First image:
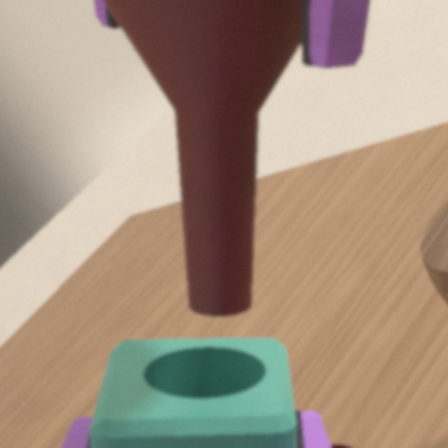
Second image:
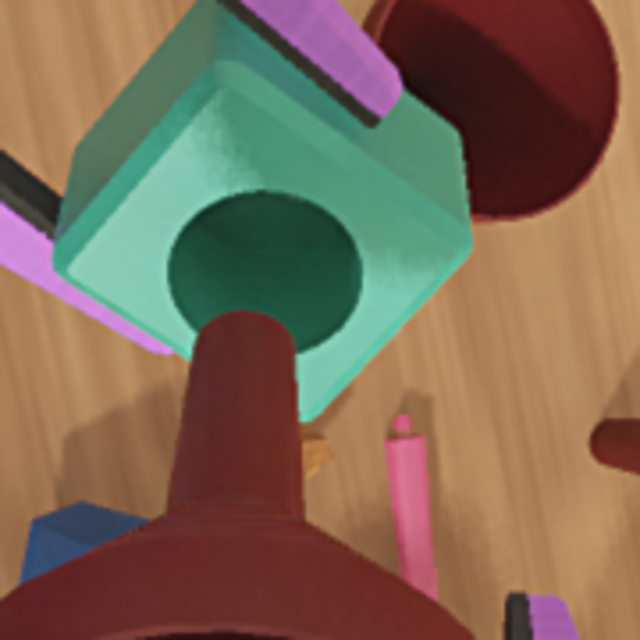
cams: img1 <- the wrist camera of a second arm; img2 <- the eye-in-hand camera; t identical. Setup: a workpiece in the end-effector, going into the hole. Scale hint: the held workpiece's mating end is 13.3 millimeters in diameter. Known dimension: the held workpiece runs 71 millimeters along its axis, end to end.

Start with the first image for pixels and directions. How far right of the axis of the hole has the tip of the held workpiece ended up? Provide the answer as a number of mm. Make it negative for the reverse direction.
3
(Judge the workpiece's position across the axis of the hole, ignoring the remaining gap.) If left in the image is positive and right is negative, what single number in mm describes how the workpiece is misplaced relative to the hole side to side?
-3 mm
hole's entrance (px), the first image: (205, 371)
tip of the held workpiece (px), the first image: (220, 305)
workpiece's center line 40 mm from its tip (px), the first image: (216, 64)
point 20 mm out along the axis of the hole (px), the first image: (202, 262)
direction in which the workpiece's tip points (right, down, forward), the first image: [-0.04, 0.93, 0.35]
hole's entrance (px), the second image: (265, 276)
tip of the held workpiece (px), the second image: (244, 354)
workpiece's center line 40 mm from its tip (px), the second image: (230, 600)
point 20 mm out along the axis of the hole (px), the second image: (261, 378)
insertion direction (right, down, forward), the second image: [-0.12, -0.56, 0.82]
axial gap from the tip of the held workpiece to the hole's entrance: 12 mm
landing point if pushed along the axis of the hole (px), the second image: (247, 292)
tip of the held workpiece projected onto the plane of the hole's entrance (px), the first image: (221, 371)
